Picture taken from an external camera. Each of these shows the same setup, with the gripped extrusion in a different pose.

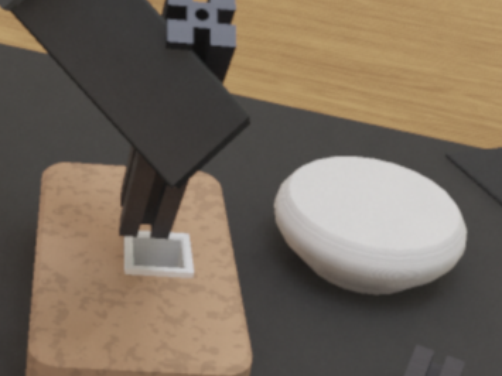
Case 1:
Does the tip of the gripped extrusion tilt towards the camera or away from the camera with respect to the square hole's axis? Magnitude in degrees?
away, 34°
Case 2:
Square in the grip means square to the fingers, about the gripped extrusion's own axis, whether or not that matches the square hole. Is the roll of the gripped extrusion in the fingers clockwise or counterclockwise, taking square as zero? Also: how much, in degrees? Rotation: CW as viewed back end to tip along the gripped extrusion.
counterclockwise, 1°
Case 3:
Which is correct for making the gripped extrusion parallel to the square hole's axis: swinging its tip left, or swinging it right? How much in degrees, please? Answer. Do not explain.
right, 4°
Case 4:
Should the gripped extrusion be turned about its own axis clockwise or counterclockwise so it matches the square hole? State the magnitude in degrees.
0°
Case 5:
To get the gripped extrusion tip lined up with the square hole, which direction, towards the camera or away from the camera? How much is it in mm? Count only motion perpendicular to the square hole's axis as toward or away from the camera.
away, 0.5 mm
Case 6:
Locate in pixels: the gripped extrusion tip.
(144, 214)

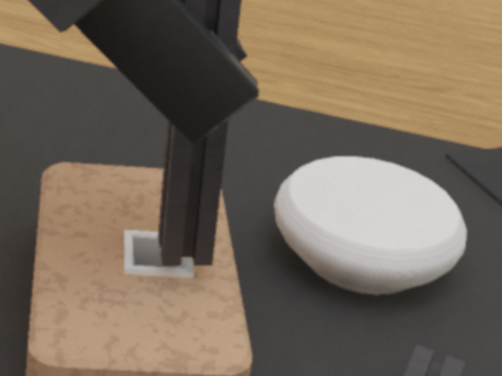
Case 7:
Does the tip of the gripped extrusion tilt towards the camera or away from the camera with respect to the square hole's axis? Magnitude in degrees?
away, 1°
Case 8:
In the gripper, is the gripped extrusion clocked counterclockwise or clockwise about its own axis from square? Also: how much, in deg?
0°
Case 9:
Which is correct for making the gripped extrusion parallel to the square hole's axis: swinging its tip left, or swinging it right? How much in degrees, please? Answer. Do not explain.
left, 2°
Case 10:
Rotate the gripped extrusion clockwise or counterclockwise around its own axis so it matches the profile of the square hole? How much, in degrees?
clockwise, 3°
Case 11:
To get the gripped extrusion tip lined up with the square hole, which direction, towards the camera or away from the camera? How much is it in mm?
away, 4.8 mm
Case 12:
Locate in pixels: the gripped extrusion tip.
(184, 250)

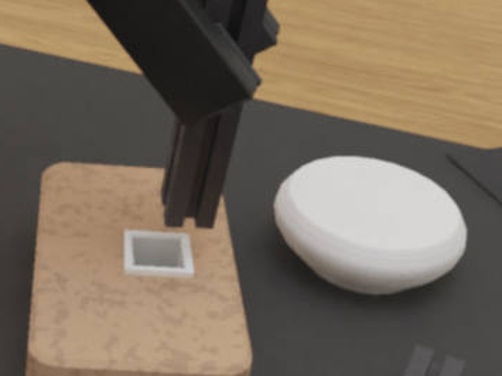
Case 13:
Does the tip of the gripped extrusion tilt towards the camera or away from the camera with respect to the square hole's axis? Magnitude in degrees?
away, 11°
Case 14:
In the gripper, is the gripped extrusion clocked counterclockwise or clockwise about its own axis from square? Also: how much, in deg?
counterclockwise, 22°
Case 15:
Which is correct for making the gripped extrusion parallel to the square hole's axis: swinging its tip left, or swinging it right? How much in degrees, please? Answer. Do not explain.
right, 3°
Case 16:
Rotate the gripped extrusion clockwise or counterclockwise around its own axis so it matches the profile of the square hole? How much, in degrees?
clockwise, 4°
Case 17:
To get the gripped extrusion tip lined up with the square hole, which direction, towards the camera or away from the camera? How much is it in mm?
towards, 7.1 mm
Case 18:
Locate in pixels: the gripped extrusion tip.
(186, 210)

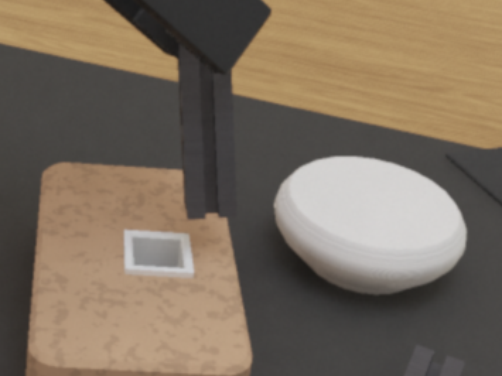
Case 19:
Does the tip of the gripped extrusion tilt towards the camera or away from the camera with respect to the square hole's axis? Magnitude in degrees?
towards, 12°
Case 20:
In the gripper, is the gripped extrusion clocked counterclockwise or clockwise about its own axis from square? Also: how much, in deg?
clockwise, 25°
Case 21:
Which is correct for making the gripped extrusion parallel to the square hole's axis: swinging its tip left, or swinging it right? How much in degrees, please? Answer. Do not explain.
left, 10°
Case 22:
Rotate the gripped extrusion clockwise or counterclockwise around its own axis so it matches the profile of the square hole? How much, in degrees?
counterclockwise, 1°
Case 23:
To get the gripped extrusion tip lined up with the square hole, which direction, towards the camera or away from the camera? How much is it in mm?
towards, 6.1 mm
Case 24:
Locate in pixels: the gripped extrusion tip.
(210, 209)

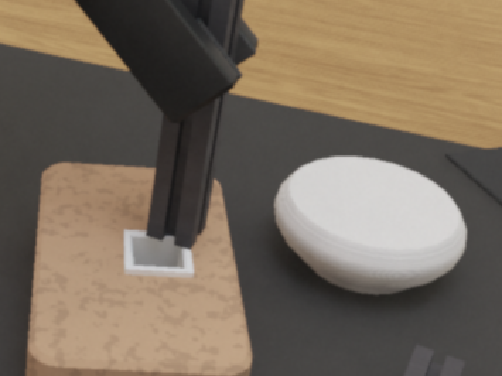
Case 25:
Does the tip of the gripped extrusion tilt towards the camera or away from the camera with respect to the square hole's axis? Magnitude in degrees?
towards, 1°
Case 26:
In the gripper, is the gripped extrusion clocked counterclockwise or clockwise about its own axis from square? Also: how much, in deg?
clockwise, 4°
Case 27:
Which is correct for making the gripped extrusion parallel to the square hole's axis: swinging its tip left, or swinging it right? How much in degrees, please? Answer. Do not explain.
right, 1°
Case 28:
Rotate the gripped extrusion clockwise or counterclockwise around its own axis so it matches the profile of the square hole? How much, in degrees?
counterclockwise, 24°
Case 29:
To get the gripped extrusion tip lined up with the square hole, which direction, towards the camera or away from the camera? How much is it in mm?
towards, 11.4 mm
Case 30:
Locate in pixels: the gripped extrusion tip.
(176, 231)

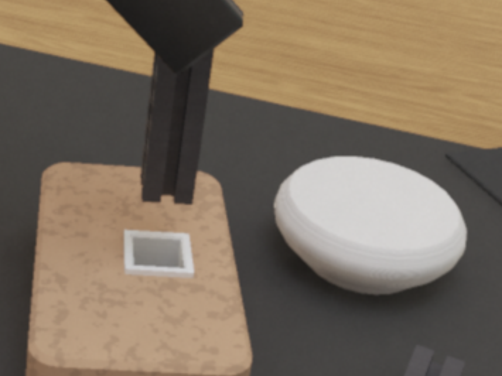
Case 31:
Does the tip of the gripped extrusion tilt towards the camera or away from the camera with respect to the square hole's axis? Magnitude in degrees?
0°
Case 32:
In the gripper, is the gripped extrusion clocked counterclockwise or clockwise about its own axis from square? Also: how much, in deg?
0°
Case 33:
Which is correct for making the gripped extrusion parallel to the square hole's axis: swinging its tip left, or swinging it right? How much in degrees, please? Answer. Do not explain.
0°
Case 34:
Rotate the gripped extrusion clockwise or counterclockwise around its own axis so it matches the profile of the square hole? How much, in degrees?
0°
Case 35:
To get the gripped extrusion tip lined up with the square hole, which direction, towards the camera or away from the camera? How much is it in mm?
0.0 mm
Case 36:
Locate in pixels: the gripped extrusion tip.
(165, 189)

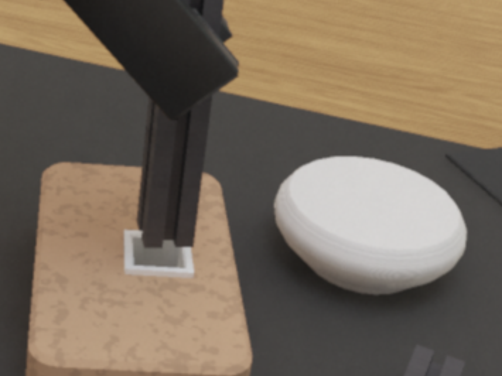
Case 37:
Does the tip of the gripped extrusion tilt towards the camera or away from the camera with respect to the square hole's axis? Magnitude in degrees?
towards, 3°
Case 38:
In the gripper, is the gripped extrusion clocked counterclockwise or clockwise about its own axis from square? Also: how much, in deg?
counterclockwise, 7°
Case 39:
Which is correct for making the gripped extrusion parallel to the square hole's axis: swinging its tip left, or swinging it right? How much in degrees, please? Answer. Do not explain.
left, 1°
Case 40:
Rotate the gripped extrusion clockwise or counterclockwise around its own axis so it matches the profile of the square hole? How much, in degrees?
clockwise, 7°
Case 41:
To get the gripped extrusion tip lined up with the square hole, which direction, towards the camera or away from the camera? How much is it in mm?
away, 2.3 mm
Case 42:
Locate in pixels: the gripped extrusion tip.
(164, 234)

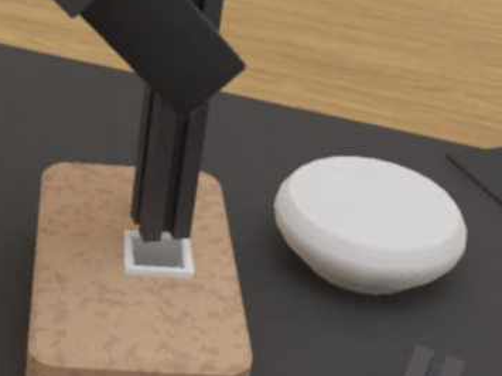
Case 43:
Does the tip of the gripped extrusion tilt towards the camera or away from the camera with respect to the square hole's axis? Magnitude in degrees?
0°
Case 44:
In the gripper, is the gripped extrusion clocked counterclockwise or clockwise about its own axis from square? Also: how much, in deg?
0°
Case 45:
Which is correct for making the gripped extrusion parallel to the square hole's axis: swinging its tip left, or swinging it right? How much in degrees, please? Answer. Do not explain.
0°
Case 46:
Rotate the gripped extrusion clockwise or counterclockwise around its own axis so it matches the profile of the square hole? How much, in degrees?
clockwise, 14°
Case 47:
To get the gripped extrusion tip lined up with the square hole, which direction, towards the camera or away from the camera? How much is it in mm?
towards, 4.2 mm
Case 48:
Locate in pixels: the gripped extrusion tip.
(159, 226)
